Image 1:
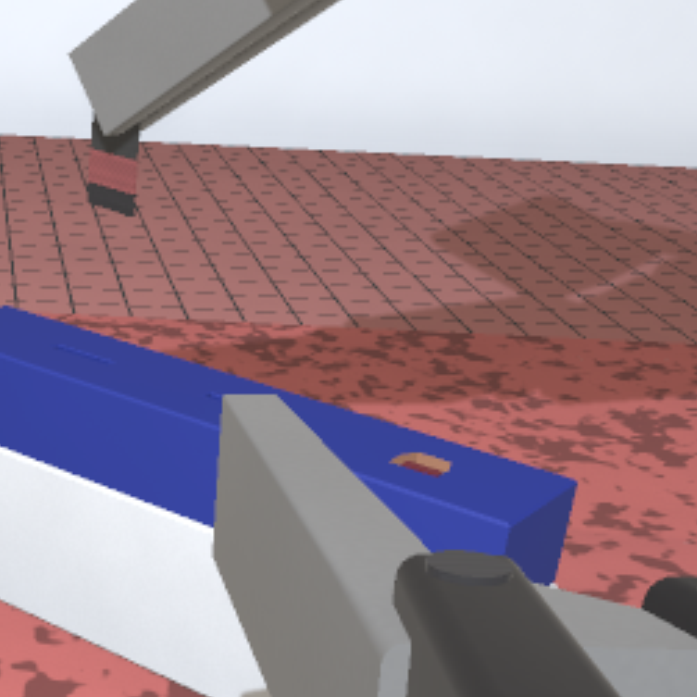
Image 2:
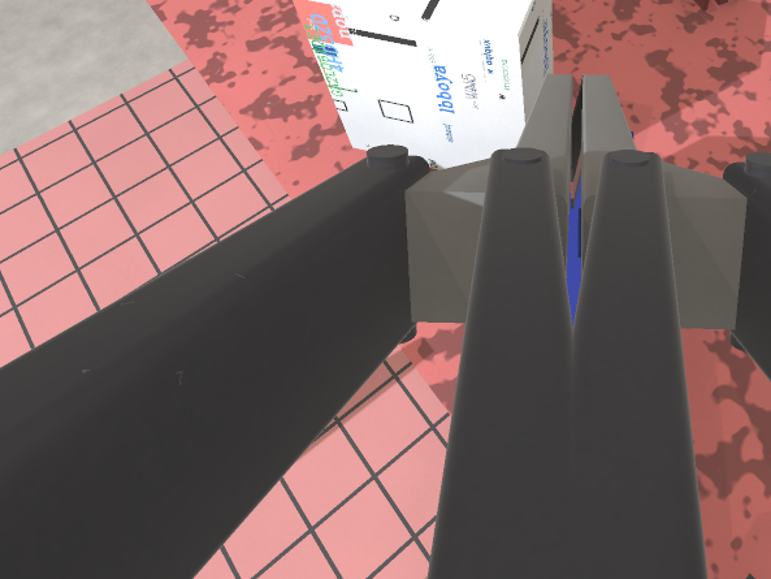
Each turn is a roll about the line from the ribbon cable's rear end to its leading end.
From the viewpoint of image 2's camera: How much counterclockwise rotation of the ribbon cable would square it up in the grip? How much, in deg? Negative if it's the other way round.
10
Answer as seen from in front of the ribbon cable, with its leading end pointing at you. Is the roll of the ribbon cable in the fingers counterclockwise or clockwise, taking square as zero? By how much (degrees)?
10 degrees counterclockwise
